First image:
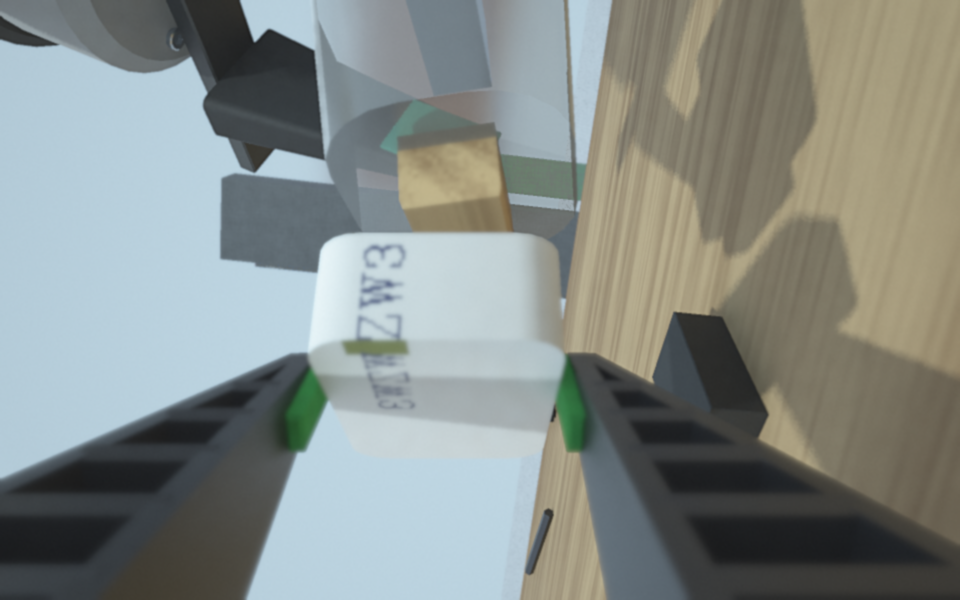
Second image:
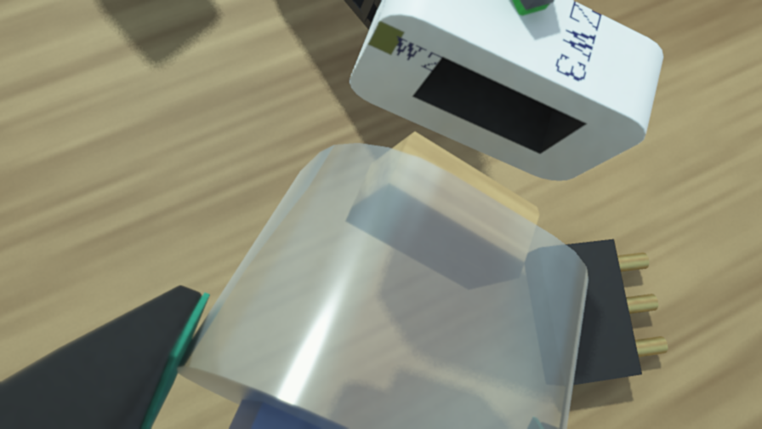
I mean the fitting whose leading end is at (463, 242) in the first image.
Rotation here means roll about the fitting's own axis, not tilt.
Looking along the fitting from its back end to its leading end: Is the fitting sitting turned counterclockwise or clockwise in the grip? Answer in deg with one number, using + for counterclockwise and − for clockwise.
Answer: -8
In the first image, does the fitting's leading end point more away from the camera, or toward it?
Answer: Toward
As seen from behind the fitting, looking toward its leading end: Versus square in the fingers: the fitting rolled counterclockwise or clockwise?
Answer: Clockwise
